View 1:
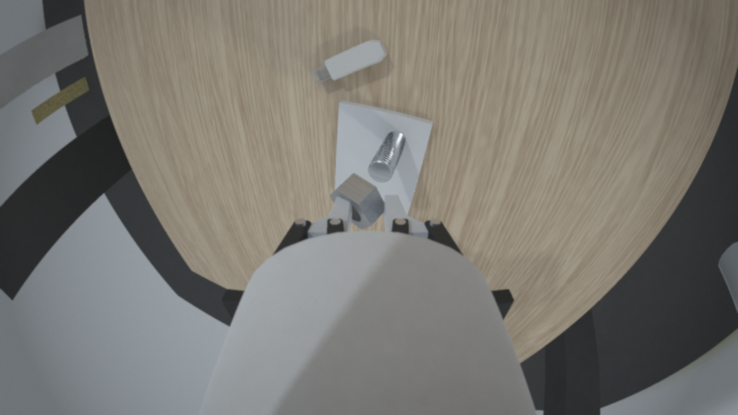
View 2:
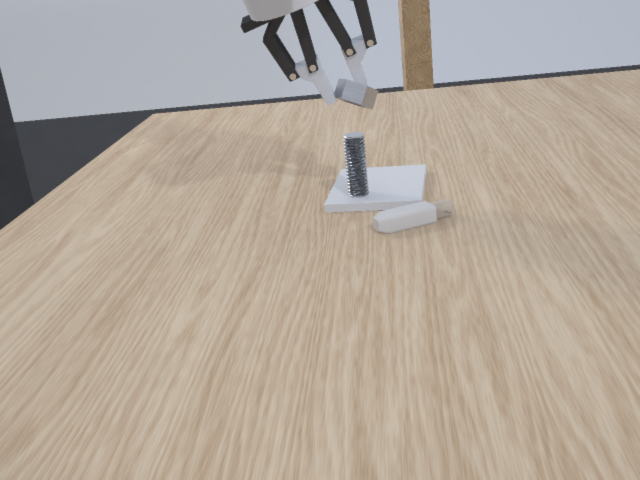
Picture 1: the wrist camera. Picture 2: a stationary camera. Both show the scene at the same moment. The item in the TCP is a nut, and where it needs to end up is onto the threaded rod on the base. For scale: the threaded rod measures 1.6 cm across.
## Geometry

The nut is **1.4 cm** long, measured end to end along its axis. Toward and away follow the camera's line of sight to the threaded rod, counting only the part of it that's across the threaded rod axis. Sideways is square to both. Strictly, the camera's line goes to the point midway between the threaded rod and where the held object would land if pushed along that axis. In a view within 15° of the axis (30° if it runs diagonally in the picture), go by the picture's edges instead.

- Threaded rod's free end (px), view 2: (353, 134)
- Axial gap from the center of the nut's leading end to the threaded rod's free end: 23 mm

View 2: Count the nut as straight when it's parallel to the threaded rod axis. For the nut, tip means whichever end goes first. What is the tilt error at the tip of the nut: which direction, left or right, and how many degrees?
Left, 23°

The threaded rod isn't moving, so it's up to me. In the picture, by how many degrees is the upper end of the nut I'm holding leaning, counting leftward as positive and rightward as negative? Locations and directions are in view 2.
-23°

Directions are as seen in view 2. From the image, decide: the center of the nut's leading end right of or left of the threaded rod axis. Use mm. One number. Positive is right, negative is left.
2

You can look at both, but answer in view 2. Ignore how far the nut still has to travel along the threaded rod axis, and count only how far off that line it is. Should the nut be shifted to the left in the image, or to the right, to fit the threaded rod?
It should be shifted to the left.
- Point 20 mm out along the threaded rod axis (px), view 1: (370, 191)
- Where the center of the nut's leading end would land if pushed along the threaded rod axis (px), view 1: (377, 171)
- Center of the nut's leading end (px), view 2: (352, 103)

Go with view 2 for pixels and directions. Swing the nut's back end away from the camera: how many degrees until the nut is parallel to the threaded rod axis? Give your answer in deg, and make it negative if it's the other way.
-14

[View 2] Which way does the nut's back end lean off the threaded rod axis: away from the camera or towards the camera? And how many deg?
Away, 14 deg
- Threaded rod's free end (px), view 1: (379, 172)
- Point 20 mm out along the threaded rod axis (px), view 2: (350, 107)
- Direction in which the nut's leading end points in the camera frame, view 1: [0.64, -0.66, 0.39]
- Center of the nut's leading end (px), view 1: (365, 193)
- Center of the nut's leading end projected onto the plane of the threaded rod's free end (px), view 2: (355, 134)

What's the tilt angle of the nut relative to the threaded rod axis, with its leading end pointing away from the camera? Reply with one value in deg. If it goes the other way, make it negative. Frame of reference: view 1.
-22

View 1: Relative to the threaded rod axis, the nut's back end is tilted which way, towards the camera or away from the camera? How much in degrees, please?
Away, 22 deg

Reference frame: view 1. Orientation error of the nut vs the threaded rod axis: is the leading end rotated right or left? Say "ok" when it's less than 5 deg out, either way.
Right

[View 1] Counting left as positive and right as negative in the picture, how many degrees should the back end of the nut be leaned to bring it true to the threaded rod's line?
-16°
